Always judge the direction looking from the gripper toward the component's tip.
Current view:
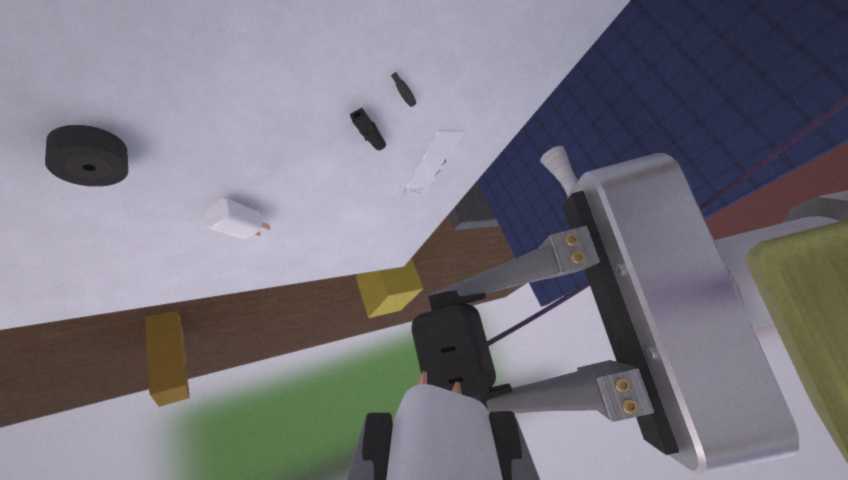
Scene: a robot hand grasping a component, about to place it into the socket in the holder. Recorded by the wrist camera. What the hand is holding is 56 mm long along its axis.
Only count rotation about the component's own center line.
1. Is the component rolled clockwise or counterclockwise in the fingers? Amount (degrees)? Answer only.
22° clockwise

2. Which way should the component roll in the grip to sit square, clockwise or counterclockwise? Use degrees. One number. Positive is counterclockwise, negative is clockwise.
22
